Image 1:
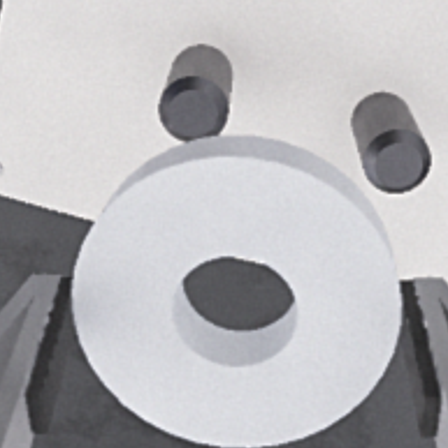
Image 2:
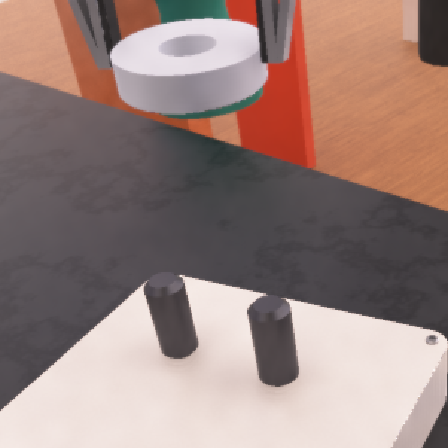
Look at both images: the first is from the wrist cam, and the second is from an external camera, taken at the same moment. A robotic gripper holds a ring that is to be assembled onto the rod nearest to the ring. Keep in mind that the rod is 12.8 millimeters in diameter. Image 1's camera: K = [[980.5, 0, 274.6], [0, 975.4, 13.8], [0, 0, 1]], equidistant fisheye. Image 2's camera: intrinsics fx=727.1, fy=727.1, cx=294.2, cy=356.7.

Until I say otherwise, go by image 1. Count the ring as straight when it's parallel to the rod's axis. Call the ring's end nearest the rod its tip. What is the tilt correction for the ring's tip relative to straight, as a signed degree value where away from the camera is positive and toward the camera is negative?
-2°
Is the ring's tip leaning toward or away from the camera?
It's leaning away from the camera.
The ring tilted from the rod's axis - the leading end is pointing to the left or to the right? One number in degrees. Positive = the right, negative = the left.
3
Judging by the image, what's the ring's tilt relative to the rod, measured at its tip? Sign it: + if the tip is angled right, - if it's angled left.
3°
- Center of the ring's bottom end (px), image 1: [240, 280]
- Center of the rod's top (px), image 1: [192, 113]
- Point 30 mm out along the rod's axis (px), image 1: [179, 174]
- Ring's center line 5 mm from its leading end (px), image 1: [237, 298]
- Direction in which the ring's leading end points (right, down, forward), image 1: [0.04, -0.16, 0.99]
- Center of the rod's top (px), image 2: [267, 303]
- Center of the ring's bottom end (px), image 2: [193, 82]
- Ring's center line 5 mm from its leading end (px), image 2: [190, 60]
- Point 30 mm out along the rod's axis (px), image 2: [252, 210]
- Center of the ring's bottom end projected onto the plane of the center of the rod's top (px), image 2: [236, 302]
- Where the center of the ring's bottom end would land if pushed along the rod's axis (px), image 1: [247, 114]
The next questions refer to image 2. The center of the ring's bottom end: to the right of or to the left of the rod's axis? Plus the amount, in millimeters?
8.9 mm left
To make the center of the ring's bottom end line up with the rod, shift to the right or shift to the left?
Right
